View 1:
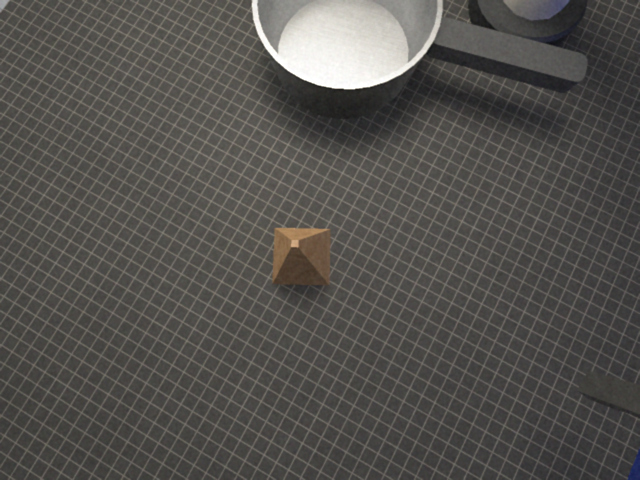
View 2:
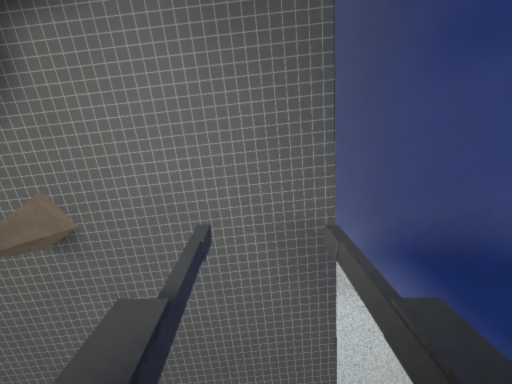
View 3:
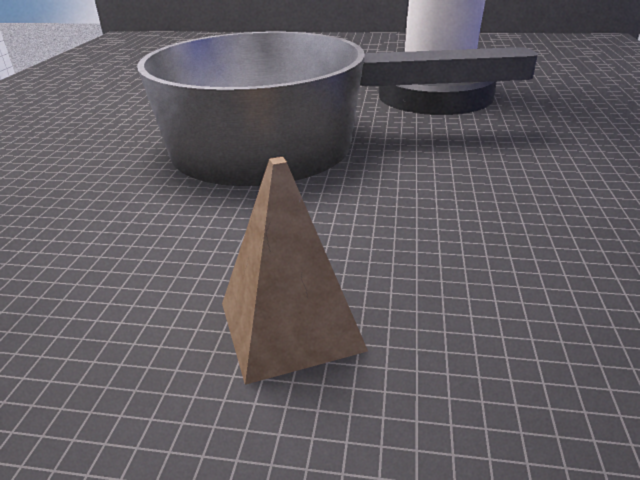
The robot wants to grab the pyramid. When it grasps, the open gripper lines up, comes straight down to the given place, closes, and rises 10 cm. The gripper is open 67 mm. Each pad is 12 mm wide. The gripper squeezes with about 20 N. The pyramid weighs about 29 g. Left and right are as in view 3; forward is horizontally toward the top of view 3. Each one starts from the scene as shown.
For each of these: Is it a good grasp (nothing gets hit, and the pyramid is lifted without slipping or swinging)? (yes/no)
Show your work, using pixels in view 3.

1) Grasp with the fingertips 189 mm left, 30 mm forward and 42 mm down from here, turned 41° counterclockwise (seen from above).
Open fingertips: [244, 264] and [422, 214]
Their height above the table: 37 mm
Way in: clear.
The fingers overlap it by 30 mm from their tips.
Width at the pads: 21 mm
Once gripped, the pads press on it about 15° from head-on.
Weight: about 29 g
Center of mass: [287, 286], 6 mm horizontally from the middle of where it's gripped
The pads can hold that.
Answer: yes

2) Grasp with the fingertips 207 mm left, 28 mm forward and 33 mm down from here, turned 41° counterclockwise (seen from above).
Open fingertips: [178, 244] and [371, 195]
Their height above the table: 47 mm
Way in: clear.
The fingers overlap it by 20 mm from their tips.
Width at the pads: 16 mm
Once gripped, the pads press on it about 15° from head-on.
Weight: about 29 g
Center of mass: [287, 286], 0 mm horizontally from the middle of where it's gripped
The pads can hold that.
Answer: yes

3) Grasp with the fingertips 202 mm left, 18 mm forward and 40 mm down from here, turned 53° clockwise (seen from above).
Open fingertips: [267, 205] and [340, 318]
Their height above the table: 40 mm
Way in: clear.
The fingers overlap it by 27 mm from their tips.
Width at the pads: 19 mm
Once gripped, the pads press on it about 15° from head-on.
Weight: about 29 g
Center of mass: [287, 286], 1 mm horizontally from the middle of where it's gripped
The pads can hold that.
Answer: yes

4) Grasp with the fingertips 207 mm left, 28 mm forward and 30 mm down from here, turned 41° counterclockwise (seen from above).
Open fingertips: [178, 237] and [372, 188]
Their height above the table: 49 mm
Way in: clear.
The fingers overlap it by 18 mm from their tips.
Width at the pads: 15 mm
Once gripped, the pads press on it about 15° from head-on.
Weight: about 29 g
Center of mass: [287, 286], 0 mm horizontally from the middle of where it's gripped
The pads can hold that.
Answer: yes

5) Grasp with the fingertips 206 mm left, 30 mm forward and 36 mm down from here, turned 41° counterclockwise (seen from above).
Open fingertips: [186, 250] and [374, 201]
Their height above the table: 43 mm
Way in: clear.
The fingers overlap it by 24 mm from their tips.
Width at the pads: 19 mm
Once gripped, the pads press on it about 15° from head-on.
Weight: about 29 g
Center of mass: [287, 286], 1 mm horizontally from the middle of where it's gripped
The pads can hold that.
Answer: yes
